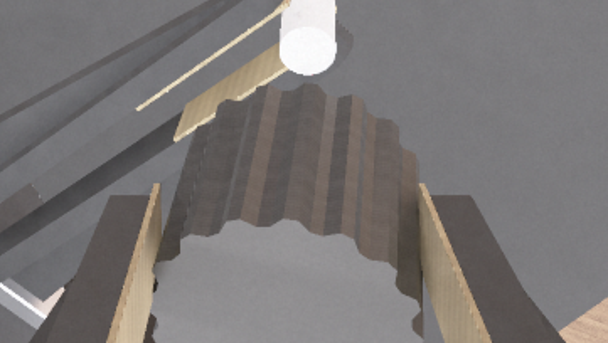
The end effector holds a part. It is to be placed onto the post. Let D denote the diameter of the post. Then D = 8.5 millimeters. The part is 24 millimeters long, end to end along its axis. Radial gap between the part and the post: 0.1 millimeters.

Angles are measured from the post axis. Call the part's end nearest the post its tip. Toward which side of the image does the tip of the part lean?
Right
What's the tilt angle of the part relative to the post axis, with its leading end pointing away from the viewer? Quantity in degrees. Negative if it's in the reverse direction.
-2
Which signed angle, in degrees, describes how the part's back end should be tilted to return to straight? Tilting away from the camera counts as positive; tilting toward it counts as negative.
-2°
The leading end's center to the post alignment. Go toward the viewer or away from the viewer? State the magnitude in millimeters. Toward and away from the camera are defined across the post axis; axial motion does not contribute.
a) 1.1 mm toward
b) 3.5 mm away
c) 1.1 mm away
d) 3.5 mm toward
d
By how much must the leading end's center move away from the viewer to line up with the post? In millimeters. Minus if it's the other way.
-3.5
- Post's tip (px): (307, 51)
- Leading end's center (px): (301, 178)
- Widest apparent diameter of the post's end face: 56 px
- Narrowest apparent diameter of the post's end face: 47 px
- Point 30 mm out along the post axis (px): (303, 180)
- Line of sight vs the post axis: 32°
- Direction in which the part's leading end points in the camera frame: [0.15, -0.49, 0.86]
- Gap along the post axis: 25.4 mm
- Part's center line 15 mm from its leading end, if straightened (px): (299, 262)
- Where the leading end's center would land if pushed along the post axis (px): (305, 70)
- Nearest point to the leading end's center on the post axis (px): (304, 157)
